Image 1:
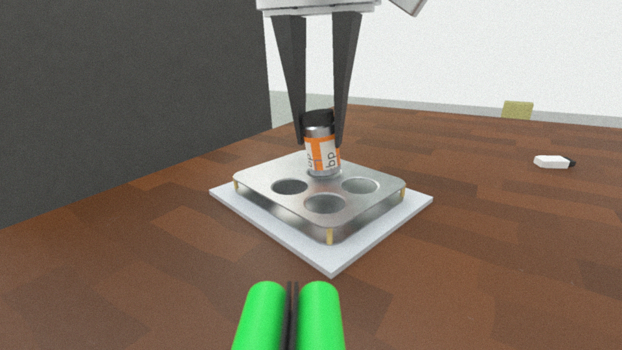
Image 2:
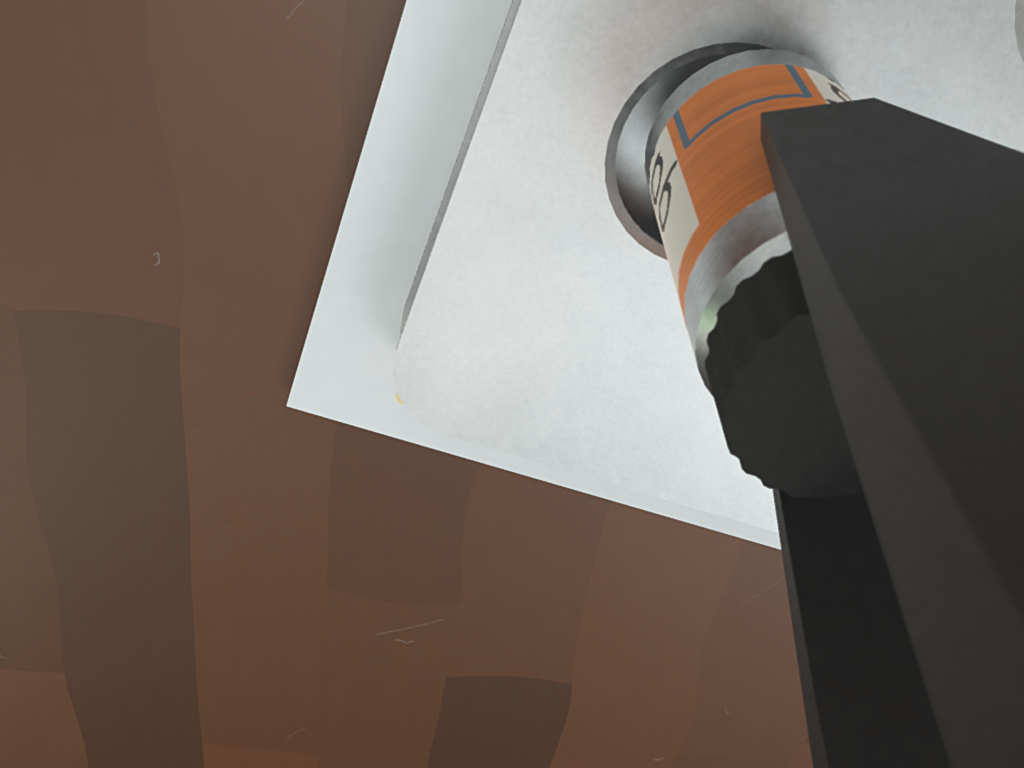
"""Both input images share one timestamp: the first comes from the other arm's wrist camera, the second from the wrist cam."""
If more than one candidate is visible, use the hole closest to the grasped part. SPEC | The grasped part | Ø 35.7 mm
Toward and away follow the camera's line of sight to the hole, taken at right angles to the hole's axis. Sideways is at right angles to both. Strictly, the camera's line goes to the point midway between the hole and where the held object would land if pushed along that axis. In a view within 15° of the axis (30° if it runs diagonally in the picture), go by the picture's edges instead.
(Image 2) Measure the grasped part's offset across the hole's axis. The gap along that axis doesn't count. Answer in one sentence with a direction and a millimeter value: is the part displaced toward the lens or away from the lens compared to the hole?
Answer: It is displaced 0.9 mm toward the lens.

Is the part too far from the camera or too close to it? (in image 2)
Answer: Too close to the camera, by 0.9 mm.

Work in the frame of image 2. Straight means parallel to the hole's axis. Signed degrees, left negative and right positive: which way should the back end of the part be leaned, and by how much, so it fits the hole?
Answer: +4°

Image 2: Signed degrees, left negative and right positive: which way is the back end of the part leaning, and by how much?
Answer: -4°

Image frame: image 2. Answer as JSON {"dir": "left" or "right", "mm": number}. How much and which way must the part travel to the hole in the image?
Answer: {"dir": "left", "mm": 5.0}

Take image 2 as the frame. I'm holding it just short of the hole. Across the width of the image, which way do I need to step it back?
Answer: To the left.

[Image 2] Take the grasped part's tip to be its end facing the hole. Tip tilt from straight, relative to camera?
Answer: 7° toward the camera.

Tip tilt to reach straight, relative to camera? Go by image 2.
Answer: 7° away from the camera.
